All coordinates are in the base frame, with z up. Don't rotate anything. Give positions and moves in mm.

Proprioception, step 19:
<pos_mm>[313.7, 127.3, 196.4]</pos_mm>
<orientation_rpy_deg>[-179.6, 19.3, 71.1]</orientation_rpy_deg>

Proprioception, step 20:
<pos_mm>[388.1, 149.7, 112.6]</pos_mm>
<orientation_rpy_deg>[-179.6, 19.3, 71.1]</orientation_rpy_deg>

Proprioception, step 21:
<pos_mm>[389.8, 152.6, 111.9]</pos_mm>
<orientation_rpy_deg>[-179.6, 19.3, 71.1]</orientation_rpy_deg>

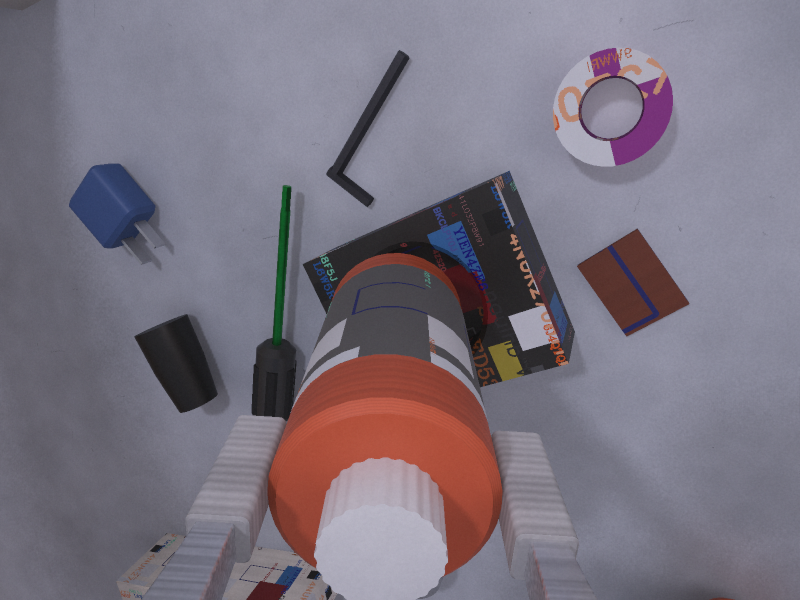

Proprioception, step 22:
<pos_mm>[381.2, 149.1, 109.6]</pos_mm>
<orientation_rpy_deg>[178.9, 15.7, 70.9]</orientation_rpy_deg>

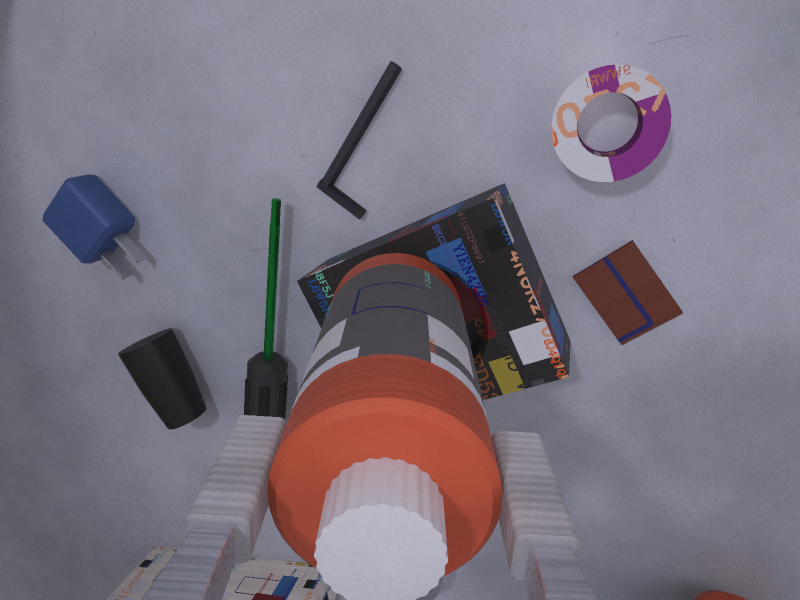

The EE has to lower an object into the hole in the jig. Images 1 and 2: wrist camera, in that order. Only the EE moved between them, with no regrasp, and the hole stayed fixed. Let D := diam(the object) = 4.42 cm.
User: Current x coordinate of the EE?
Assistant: 381.2 mm
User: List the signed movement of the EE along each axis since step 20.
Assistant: [-6.9, -0.6, -3.0]
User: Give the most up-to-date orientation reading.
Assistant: [178.9, 15.7, 70.9]
